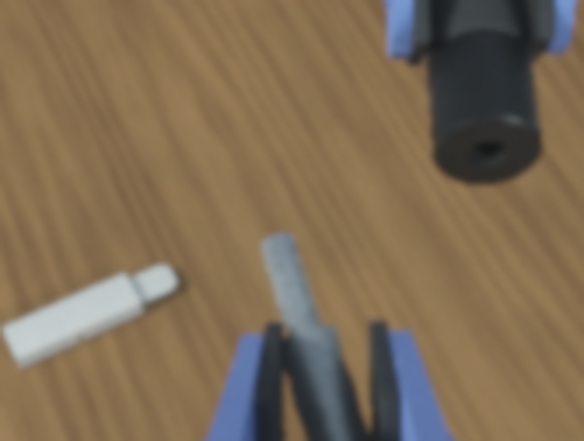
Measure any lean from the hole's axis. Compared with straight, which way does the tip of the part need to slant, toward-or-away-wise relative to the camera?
Away from the camera
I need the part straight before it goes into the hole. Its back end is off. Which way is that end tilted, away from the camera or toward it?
Away from the camera.
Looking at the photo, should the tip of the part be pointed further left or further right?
It should be pointed further right.
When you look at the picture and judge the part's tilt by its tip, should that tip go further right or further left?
The tip should go further right.
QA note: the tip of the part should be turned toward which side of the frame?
Right
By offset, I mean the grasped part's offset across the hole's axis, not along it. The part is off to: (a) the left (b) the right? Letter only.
a
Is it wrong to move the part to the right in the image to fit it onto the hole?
No
